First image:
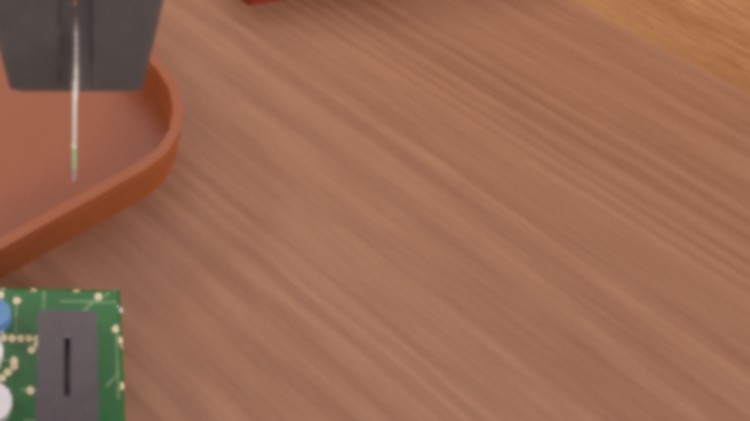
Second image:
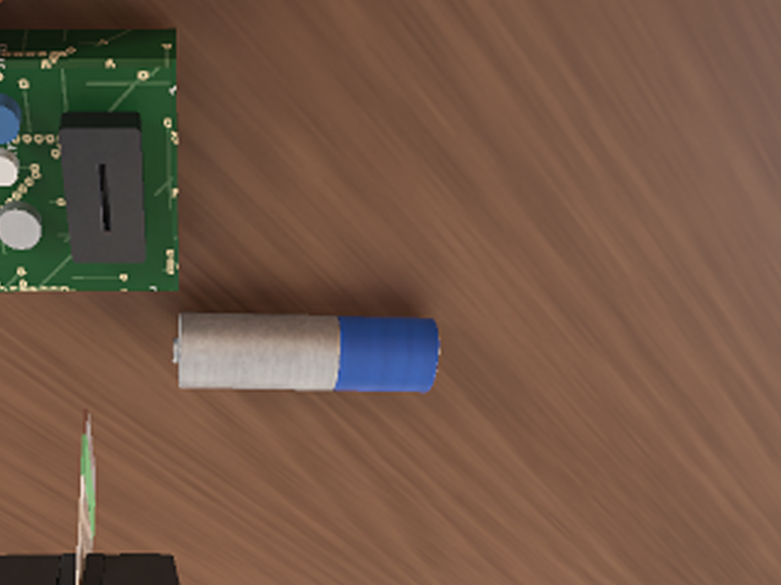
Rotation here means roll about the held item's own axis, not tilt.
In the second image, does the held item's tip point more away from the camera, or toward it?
away
